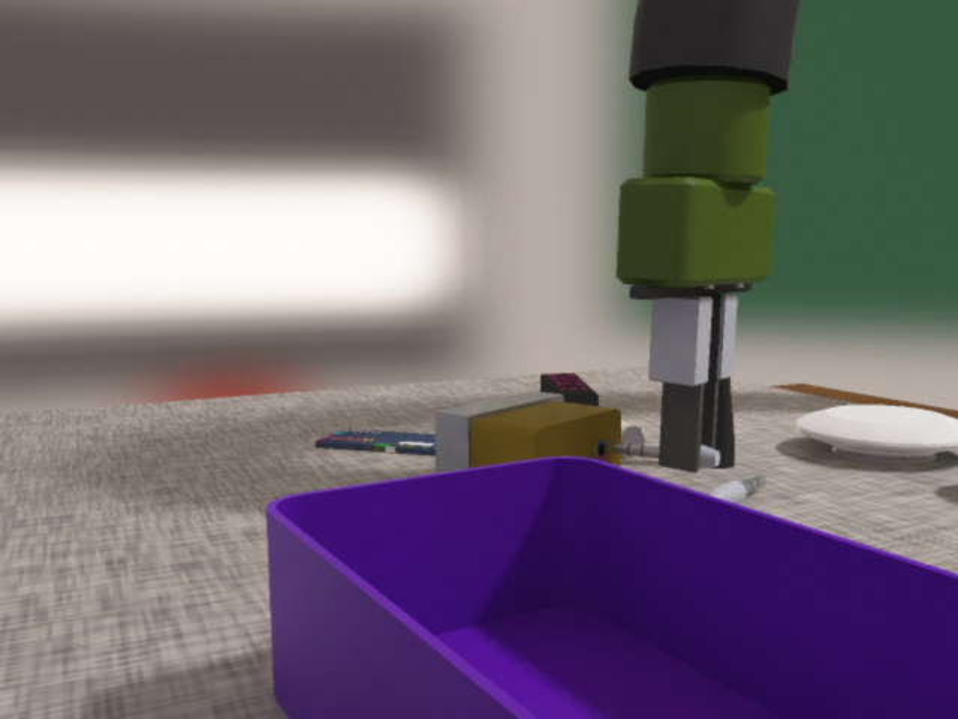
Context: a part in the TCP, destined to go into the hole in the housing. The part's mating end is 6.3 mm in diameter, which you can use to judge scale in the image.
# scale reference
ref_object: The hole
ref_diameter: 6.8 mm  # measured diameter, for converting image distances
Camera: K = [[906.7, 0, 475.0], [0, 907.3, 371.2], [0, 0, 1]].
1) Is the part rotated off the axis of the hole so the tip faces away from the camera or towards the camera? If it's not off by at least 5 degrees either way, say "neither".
Towards

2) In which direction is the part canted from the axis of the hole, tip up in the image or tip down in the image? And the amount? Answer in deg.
Down, 2.5 degrees

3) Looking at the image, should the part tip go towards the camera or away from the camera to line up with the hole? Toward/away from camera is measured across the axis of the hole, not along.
Towards

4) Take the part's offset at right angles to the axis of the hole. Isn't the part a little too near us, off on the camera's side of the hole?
No

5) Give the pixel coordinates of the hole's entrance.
(601, 449)

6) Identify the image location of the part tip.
(613, 448)

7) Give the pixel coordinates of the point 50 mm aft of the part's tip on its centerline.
(705, 457)

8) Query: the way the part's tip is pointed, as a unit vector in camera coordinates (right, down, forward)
[-0.85, -0.05, 0.52]

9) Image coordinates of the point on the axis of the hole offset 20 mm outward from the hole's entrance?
(634, 455)

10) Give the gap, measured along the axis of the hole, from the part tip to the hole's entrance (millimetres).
1.1 mm

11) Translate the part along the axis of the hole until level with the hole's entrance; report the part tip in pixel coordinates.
(611, 447)
